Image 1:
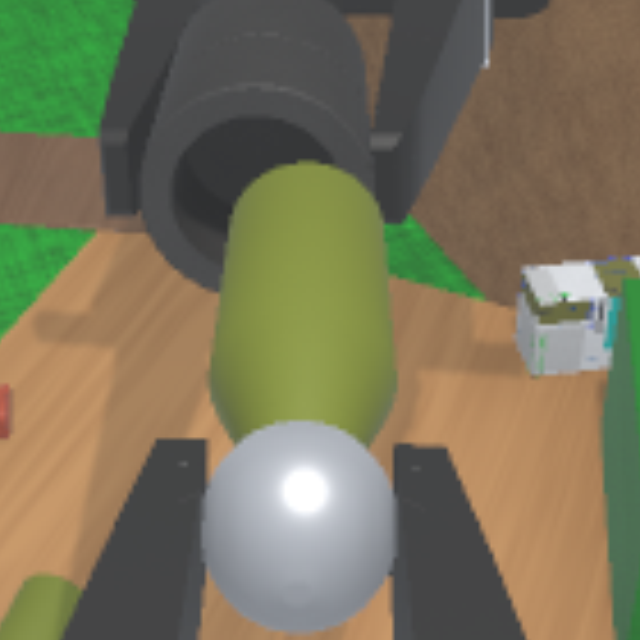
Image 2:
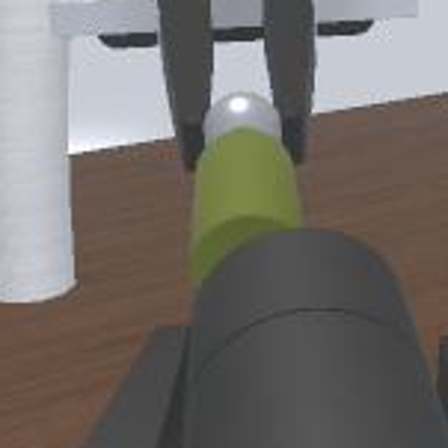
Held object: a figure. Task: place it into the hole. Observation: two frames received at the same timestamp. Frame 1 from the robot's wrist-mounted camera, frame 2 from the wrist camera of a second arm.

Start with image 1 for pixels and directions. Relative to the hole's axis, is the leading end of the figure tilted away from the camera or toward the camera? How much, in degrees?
0.0°
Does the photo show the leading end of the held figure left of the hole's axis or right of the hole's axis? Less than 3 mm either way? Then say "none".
right
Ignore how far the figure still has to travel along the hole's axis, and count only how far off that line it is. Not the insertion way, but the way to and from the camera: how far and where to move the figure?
2.1 mm farther from the camera
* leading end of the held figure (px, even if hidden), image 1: (306, 232)
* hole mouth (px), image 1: (256, 196)
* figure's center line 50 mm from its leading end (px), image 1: (301, 449)
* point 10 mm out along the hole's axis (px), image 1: (253, 226)
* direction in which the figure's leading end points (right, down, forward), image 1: [0.00, -0.30, 0.95]
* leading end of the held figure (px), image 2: (249, 267)
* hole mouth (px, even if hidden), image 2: (299, 322)
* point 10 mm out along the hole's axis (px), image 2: (294, 288)
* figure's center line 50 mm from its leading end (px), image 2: (243, 151)
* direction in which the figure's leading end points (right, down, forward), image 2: [0.10, 0.30, -0.95]
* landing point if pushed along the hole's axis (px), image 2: (252, 316)
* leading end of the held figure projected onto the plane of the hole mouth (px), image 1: (308, 186)
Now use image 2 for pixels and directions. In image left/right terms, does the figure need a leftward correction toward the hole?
No
